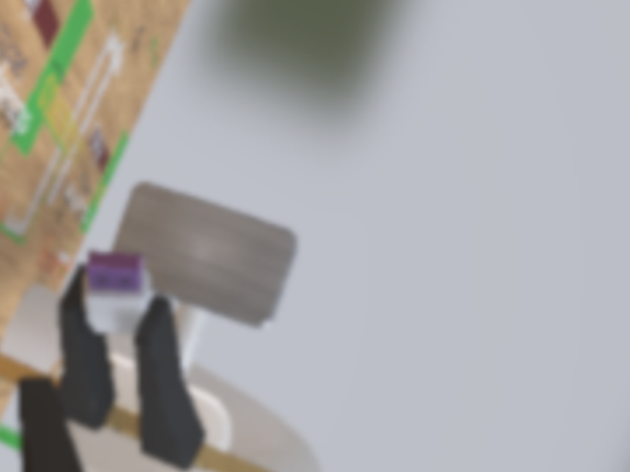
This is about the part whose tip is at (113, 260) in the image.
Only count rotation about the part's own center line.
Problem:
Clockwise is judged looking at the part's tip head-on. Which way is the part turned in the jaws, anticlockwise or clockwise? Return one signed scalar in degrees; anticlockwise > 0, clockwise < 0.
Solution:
+20
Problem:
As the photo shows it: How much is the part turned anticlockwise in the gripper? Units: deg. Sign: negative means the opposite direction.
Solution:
+20
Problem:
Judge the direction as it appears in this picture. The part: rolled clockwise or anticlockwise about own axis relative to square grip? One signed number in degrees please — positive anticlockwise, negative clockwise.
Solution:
+20
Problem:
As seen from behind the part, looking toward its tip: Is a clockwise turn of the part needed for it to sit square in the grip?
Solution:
No
